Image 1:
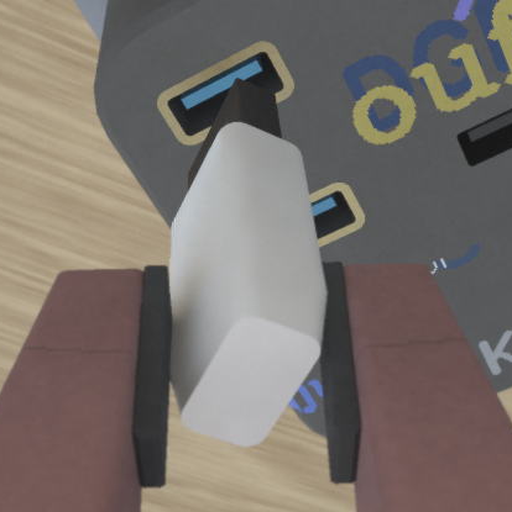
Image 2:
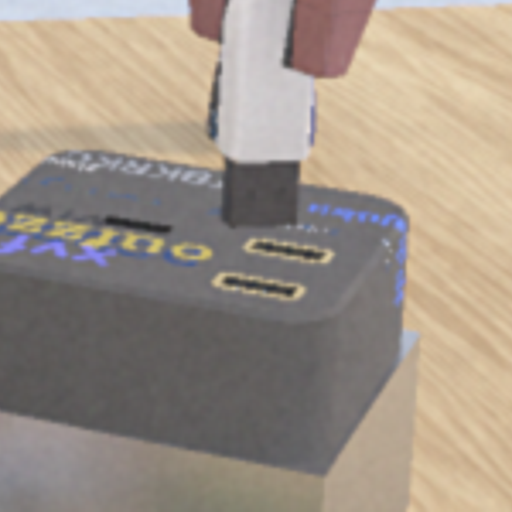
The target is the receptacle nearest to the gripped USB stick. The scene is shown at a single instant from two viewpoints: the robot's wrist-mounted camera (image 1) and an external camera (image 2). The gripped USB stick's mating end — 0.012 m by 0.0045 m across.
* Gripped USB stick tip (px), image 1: (230, 134)
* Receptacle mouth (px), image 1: (225, 94)
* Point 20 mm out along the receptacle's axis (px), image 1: (231, 182)
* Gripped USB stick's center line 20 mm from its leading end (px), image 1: (238, 237)
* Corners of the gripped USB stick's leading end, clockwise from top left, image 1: (236, 75), (276, 93), (225, 189), (187, 173)
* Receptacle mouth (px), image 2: (258, 286)
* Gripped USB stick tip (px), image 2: (258, 222)
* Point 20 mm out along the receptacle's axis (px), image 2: (265, 172)
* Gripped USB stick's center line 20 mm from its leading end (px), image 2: (265, 107)
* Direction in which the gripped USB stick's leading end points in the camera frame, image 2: [-0.02, 0.99, 0.17]
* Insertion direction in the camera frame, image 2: [-0.02, 0.99, 0.17]
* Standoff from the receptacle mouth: 11 mm
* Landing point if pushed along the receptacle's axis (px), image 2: (254, 286)
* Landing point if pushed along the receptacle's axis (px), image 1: (227, 88)

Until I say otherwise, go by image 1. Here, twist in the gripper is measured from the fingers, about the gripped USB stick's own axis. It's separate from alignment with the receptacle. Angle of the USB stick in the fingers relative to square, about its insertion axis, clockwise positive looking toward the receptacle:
+26.9°

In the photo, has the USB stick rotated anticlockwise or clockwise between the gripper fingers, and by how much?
It has rotated 26.9° clockwise between the fingers.

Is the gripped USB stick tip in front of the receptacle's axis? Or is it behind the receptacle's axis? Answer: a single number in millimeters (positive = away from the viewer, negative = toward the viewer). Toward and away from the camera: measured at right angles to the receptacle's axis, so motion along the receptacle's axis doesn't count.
-1

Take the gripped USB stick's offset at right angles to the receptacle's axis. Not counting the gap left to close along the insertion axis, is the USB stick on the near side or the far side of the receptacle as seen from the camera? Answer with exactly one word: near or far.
near

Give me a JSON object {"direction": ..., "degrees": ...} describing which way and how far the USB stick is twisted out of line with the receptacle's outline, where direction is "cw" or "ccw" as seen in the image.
{"direction": "ccw", "degrees": 36.2}
